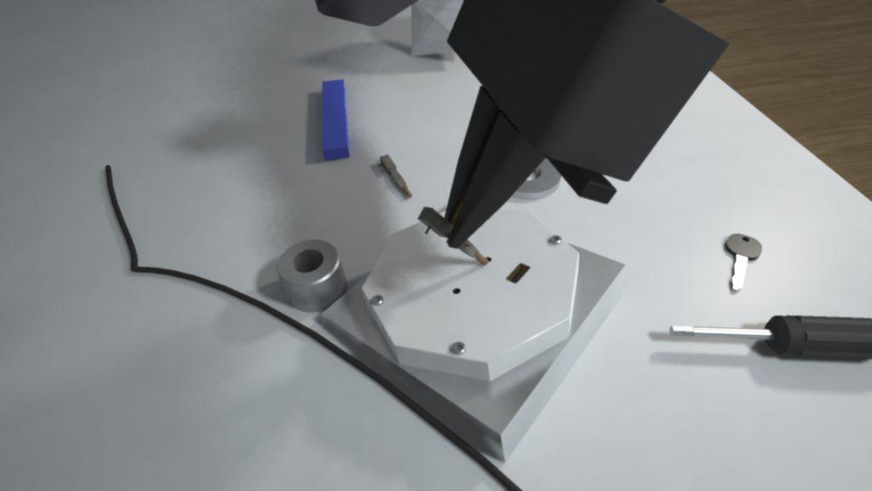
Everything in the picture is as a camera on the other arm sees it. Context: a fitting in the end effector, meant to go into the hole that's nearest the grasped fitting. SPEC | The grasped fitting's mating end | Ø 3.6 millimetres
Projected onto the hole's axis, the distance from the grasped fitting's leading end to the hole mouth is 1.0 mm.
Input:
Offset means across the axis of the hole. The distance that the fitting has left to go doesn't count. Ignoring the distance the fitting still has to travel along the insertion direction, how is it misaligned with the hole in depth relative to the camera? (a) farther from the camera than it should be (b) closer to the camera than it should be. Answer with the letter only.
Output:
b

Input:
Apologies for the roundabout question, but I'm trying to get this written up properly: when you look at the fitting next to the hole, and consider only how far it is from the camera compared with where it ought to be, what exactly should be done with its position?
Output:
Move it farther from the camera

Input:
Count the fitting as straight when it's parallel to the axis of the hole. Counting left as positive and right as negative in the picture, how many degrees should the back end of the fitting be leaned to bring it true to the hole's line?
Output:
-31°

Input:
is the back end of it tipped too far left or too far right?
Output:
left

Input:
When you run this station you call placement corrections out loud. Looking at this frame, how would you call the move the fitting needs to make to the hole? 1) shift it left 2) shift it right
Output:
2

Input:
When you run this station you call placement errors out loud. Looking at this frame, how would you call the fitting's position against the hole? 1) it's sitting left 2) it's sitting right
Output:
1

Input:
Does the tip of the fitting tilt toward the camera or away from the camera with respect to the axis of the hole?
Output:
away

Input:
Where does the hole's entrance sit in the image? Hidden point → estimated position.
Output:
(487, 259)

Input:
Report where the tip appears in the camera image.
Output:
(485, 262)

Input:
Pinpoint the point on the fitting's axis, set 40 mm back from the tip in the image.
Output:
(436, 222)

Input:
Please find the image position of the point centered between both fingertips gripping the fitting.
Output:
(448, 239)

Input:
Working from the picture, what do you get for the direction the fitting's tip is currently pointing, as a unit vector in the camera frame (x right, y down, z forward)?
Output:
[0.63, 0.48, 0.61]

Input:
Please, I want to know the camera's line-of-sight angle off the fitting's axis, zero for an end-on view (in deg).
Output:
46°

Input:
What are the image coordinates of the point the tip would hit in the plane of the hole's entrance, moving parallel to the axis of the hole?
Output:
(485, 263)

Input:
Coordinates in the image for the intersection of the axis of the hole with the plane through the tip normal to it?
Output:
(487, 258)

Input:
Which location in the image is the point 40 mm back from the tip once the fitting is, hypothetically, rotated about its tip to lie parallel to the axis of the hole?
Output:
(479, 199)

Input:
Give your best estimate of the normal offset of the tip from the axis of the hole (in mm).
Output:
3.2 mm
